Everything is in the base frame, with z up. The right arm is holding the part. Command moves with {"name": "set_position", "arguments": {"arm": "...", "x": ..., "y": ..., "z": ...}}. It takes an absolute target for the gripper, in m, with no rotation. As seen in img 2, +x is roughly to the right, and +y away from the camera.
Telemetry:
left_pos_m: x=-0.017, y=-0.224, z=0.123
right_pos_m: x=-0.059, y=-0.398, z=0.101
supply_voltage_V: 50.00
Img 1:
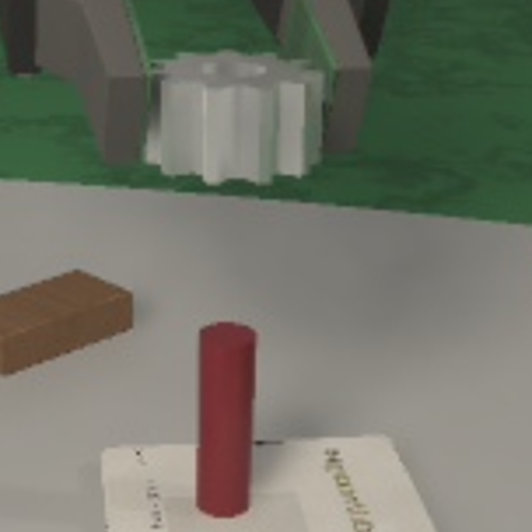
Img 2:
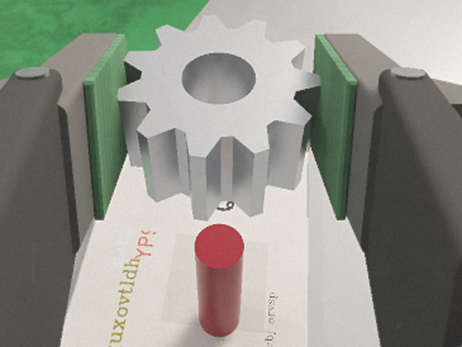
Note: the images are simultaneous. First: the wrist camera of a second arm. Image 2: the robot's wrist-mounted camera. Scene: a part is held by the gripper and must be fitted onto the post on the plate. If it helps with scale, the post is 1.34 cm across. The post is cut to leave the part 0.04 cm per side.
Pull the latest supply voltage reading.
50.00 V
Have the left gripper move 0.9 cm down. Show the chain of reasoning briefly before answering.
Now at x=-0.017, y=-0.224, z=0.123
Move by x=0.000, y=0.000, z=-0.009
x: -0.017 + 0.000 = -0.017
y: -0.224 + 0.000 = -0.224
z: 0.123 - 0.009 = 0.114
Final answer: {"name": "set_position", "arguments": {"arm": "left", "x": -0.017, "y": -0.224, "z": 0.114}}
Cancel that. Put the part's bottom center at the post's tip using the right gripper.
{"name": "set_position", "arguments": {"arm": "right", "x": -0.059, "y": -0.398, "z": 0.059}}
